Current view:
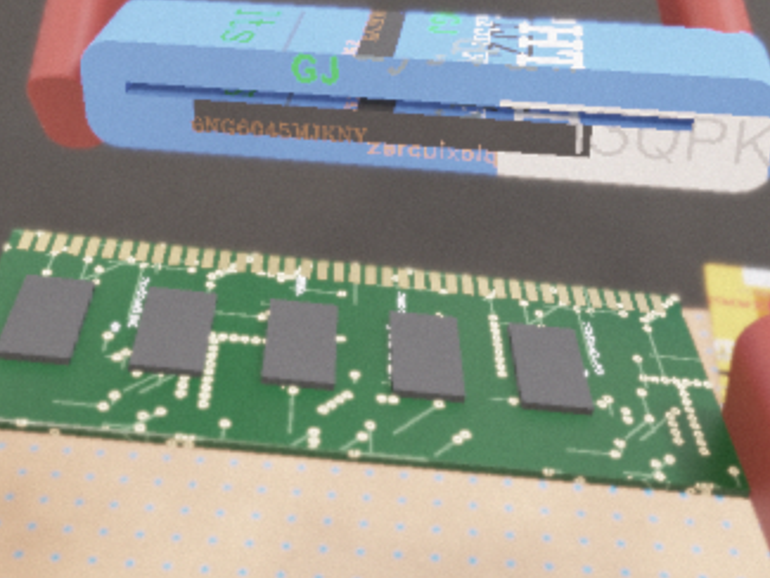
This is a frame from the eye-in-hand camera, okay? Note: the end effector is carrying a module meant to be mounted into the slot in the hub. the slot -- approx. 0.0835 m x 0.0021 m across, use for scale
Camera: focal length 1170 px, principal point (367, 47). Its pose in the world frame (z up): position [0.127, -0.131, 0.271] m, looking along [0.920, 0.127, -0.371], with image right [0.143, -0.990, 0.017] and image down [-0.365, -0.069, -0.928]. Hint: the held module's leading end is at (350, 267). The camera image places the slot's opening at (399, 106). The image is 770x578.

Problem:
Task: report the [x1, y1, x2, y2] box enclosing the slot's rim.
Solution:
[134, 82, 683, 131]
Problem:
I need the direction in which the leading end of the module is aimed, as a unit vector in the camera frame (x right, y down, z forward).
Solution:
[0.00, -0.43, 0.90]
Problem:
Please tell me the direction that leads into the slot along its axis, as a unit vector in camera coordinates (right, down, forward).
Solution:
[0.15, -0.42, 0.89]
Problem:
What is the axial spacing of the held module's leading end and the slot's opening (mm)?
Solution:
32 mm
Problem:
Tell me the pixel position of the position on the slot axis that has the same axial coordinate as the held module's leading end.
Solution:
(367, 227)
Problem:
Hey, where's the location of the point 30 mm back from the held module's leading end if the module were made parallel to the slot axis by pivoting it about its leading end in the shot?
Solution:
(302, 442)
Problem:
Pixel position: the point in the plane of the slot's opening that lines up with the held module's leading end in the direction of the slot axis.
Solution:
(384, 142)
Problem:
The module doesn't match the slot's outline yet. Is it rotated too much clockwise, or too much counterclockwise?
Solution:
It's rotated too much clockwise.
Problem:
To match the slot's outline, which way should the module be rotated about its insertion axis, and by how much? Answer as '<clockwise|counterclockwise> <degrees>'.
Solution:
counterclockwise 8
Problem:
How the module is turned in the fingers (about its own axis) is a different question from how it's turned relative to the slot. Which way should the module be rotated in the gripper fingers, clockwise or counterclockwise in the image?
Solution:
Counterclockwise
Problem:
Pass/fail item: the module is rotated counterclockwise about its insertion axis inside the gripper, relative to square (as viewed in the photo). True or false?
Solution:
False
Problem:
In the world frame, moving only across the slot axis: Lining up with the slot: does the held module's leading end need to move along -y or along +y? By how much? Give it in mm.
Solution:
-y, 2 mm
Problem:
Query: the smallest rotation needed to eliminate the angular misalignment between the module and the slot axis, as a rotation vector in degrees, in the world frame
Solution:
[1, 0, -9]
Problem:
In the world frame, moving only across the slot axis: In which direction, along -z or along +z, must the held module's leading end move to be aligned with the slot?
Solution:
+z
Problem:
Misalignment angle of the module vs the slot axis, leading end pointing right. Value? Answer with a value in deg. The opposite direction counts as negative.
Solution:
-9
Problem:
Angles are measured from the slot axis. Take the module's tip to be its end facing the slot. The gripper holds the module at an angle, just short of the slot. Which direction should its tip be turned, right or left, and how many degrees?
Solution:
Right, 9 degrees
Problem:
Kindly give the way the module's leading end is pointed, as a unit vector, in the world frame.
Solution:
[0.99, 0.15, 0.06]
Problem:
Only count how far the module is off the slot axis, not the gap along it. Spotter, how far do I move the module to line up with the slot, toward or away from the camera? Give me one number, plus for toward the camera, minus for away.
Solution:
+7 mm
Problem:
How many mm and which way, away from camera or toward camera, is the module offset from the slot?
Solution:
7 mm away from the camera.
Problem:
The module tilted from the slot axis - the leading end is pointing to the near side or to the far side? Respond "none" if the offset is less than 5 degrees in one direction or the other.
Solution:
none
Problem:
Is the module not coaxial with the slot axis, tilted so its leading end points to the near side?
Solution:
No
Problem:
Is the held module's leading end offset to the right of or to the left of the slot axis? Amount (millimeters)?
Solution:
Left, 1 mm
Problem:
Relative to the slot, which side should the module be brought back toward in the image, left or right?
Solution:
Right
